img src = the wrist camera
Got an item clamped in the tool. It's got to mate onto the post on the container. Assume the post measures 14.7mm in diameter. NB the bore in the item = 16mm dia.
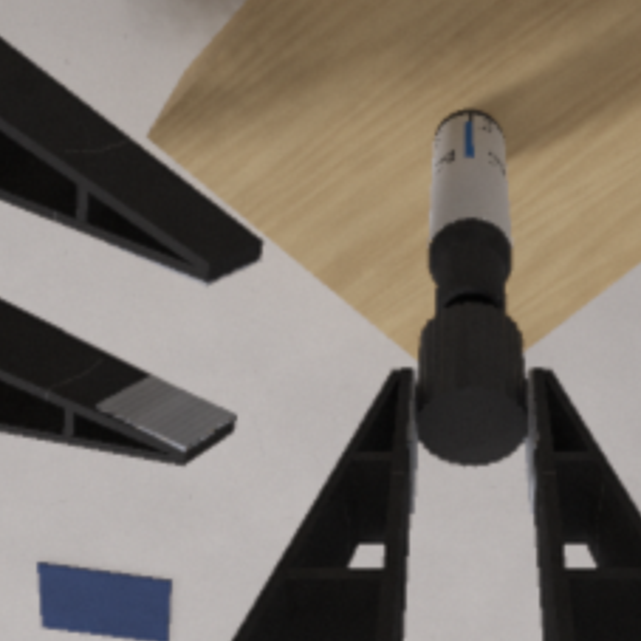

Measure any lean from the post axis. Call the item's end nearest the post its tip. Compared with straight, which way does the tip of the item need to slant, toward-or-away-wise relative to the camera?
Away from the camera
